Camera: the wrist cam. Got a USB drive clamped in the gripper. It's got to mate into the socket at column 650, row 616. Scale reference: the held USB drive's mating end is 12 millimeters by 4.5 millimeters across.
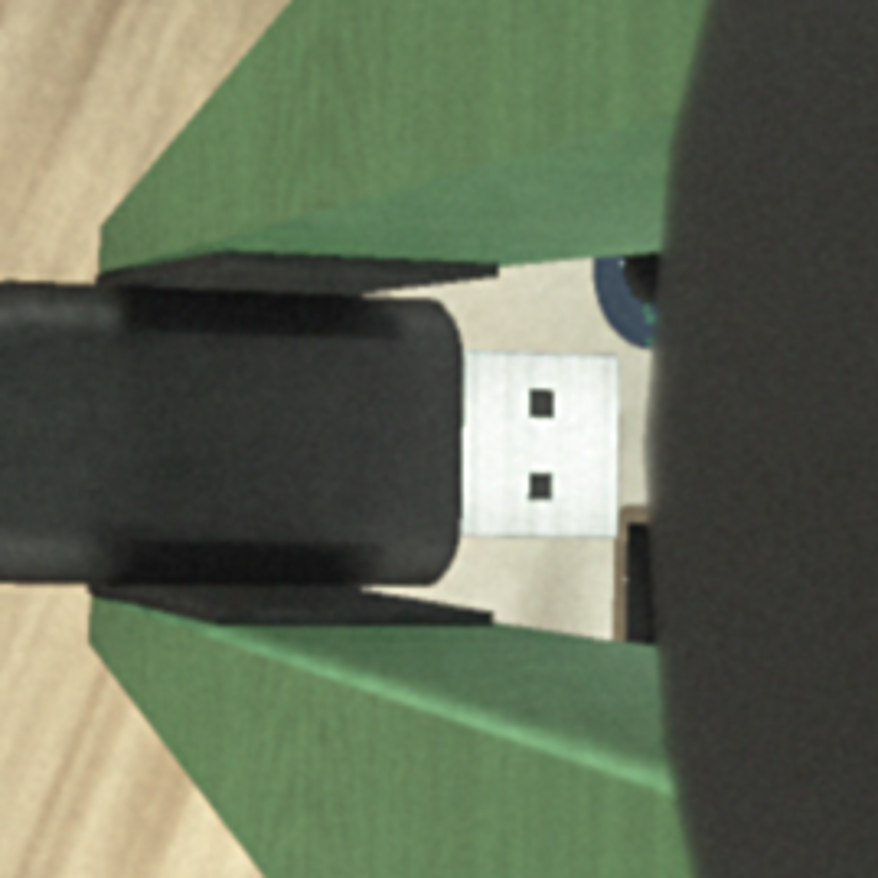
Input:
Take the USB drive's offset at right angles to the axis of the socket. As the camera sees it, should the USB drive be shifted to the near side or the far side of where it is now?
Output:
the near side

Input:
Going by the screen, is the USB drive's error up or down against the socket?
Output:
The error is up on the screen.

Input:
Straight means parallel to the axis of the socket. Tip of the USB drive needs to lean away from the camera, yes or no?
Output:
Yes

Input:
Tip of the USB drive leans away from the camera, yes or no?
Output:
No
